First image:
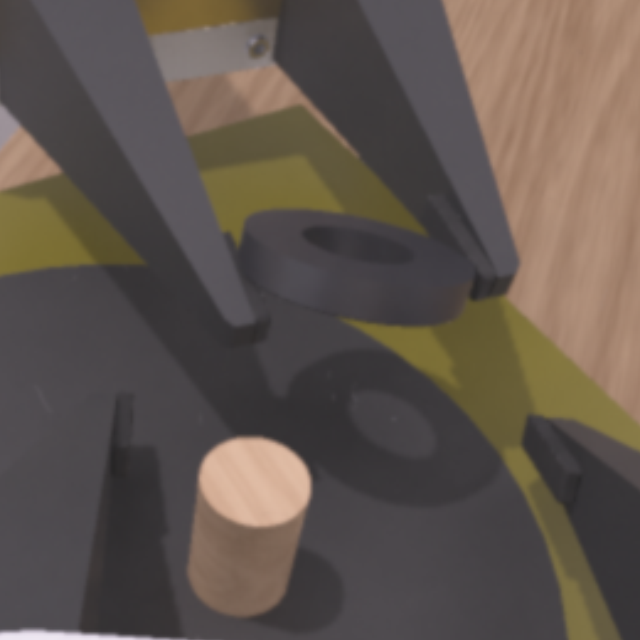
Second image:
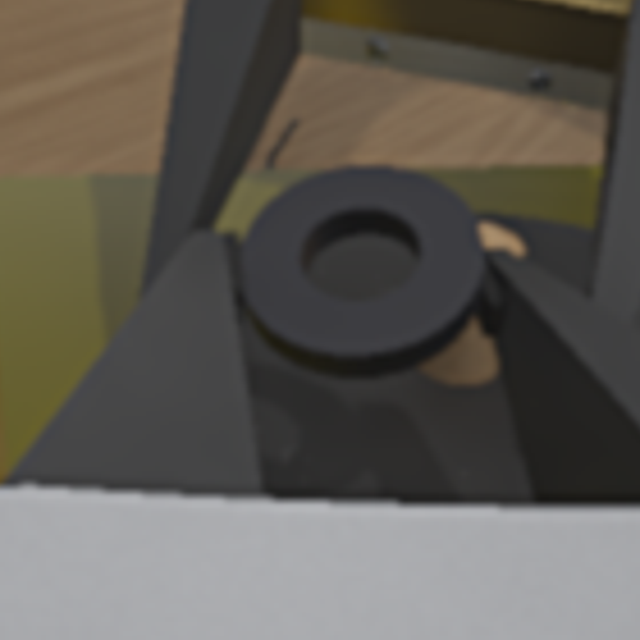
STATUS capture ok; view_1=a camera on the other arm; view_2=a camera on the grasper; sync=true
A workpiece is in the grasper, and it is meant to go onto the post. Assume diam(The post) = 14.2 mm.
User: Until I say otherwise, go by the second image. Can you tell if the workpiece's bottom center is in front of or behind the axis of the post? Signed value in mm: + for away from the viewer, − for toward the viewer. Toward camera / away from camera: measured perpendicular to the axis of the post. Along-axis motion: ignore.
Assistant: -30.1
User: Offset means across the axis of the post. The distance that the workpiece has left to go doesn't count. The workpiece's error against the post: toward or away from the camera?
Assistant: Toward
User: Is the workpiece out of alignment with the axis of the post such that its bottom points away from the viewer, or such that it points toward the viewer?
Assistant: Away
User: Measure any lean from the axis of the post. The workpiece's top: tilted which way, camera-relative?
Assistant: Toward the camera.
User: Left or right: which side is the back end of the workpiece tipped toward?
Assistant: Left
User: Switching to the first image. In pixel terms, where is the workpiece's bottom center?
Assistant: (347, 282)
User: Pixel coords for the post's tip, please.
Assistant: (254, 480)
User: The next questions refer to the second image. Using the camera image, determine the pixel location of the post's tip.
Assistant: (478, 243)
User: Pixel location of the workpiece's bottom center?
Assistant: (364, 280)
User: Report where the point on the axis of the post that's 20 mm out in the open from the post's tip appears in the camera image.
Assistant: (500, 124)
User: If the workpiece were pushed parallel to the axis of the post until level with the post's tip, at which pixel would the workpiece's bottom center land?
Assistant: (357, 323)
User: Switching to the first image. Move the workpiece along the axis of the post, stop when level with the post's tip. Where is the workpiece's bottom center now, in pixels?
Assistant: (339, 316)
